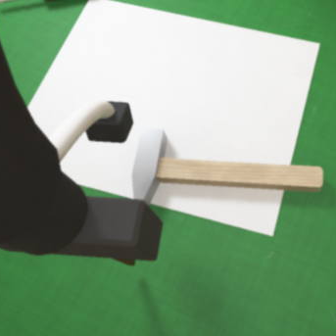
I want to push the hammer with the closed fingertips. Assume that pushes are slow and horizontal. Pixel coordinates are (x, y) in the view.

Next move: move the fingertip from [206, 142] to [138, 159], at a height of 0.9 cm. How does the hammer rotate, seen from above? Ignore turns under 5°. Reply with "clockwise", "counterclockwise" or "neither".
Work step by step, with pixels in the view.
In the view, it goes mostly left.
The center of mass is at [158, 166].
The push's line passes above the center of mass.
Pushing left, above the center of mass, turns it counterclockwise.
Answer: counterclockwise
